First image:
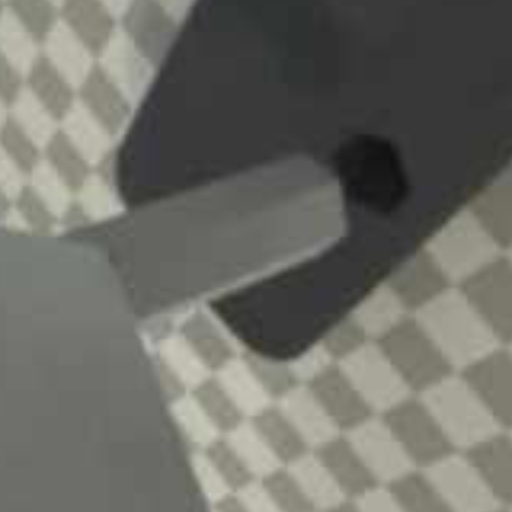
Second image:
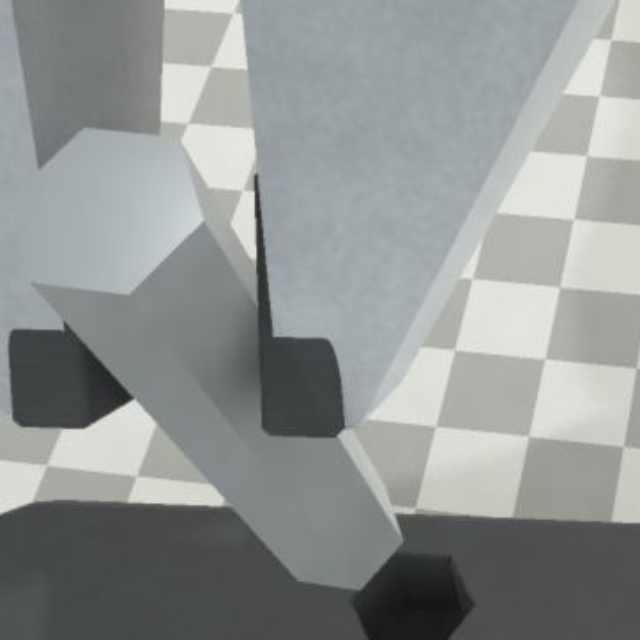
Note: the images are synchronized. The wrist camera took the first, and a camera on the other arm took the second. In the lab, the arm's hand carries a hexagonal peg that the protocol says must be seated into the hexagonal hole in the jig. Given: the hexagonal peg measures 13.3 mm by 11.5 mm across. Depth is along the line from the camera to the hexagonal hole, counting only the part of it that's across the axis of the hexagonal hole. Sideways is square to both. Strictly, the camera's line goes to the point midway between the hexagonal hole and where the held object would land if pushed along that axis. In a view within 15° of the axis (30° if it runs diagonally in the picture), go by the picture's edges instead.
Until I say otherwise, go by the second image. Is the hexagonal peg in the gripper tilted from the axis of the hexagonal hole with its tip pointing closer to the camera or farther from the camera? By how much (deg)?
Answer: Farther, 10 deg
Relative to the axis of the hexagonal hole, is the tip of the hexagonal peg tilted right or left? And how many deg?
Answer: Right, 6 deg
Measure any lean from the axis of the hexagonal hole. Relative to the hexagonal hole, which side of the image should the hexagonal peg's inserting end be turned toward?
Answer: Left
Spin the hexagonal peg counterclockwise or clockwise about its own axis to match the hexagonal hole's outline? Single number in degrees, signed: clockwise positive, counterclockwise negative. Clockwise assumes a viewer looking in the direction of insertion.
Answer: -7
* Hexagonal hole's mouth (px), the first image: (369, 173)
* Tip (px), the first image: (310, 203)
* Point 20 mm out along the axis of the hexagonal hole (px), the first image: (282, 237)
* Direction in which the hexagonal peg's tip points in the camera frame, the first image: [0.73, -0.24, 0.64]
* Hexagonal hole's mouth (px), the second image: (411, 602)
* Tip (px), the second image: (342, 532)
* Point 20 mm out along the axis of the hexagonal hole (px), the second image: (384, 514)
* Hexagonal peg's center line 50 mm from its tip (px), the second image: (188, 322)
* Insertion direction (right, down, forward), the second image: [0.05, 0.56, 0.82]
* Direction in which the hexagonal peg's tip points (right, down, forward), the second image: [0.09, 0.39, 0.91]
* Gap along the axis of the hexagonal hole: 17 mm
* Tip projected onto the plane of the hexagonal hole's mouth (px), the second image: (368, 605)
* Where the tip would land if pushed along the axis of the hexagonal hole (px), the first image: (384, 150)
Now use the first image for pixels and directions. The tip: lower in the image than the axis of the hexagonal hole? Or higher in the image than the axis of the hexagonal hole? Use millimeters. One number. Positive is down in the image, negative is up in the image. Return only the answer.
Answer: -1
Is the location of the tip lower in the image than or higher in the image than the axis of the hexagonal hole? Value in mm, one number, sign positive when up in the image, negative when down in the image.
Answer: +1
